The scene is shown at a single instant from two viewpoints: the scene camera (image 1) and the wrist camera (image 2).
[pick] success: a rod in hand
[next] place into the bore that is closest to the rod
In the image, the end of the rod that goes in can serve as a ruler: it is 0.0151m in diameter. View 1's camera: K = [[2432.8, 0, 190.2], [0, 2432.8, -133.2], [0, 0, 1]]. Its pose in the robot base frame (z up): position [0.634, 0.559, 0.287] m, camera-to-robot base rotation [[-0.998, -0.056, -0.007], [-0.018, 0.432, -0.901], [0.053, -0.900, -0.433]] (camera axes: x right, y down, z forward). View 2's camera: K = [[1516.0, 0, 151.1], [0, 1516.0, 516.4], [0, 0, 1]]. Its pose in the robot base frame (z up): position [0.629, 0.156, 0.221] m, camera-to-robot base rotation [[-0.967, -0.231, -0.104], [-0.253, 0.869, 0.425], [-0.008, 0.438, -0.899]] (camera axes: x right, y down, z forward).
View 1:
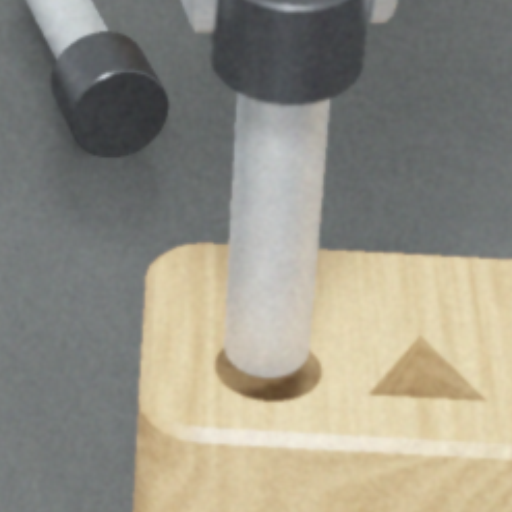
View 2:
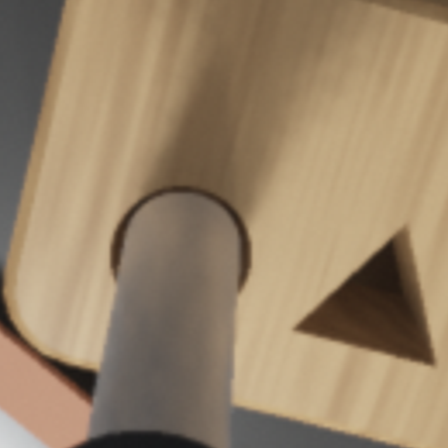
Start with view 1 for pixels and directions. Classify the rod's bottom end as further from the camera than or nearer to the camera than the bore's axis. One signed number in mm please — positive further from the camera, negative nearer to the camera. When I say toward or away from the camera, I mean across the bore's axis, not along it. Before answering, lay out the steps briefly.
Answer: View 1: tip at [266, 345], bore at [268, 368]
View 2: tip at [182, 246], bore at [181, 257]
Let g be the gap along the axis, d the offset away from view 1's camera, and s the offset to the right in view 1
s ≈ -0.6 mm
In view 1 it looks 3.9 mm out along the axis: 0.8 g + 0.6 d = 3.9
In view 2 it looks -1.3 mm out along the axis: 0.28 g - 0.9 d + 0.34 s = -1.3
Solving: g = 3.2 mm, d = 2.2 mm
Final answer: 2.2
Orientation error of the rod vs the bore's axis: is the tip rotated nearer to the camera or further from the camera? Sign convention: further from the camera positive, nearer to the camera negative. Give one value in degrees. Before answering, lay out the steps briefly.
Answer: Tip at [266, 345]
50 mm back along its center line: [281, 131]
If it were straight, that would be at [286, 101]
The difference has a component of 26.1 px nearer to the camera
At about 3.15 px/mm, that's 26.1 / 3.15 = 8.3 mm
Its rear end leans asin(8.3 / 50) = 10° that way, so its tip points further from the camera
Final answer: 10
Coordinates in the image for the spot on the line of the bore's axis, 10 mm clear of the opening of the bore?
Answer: [272, 321]
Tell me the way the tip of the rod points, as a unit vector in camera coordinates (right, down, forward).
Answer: [-0.03, 0.82, 0.58]
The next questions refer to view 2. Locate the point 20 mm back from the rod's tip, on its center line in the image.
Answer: [173, 317]
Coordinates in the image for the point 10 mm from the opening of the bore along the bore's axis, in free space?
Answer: [181, 279]
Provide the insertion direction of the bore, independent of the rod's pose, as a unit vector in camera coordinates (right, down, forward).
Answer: [0.01, -0.44, 0.90]
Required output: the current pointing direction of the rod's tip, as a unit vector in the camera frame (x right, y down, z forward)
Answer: [0.07, -0.57, 0.82]
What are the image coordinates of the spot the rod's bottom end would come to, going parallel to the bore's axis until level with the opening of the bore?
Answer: [182, 239]
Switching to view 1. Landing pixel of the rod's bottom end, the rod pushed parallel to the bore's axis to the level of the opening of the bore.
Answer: [265, 359]
